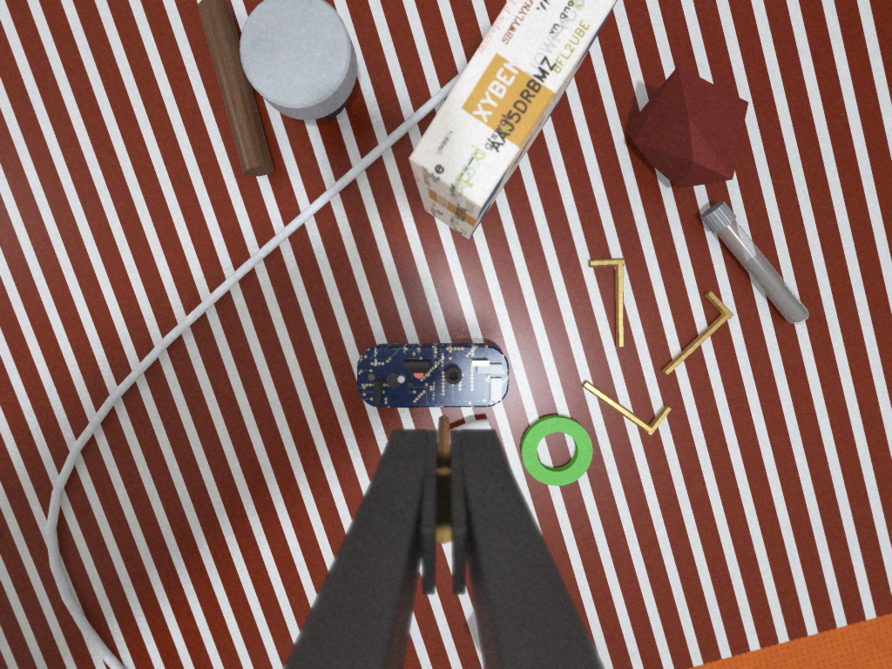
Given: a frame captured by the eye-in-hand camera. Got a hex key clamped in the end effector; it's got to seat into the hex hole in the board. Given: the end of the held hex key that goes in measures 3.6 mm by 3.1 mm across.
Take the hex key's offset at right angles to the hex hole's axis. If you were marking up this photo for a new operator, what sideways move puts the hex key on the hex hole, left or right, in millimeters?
Right, 3.3 mm
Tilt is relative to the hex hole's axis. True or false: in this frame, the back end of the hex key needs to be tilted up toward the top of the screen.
True
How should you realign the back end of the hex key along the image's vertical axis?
Tilt it up
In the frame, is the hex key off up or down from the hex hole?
down
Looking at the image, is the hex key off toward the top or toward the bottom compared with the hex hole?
It's off toward the bottom of the image.
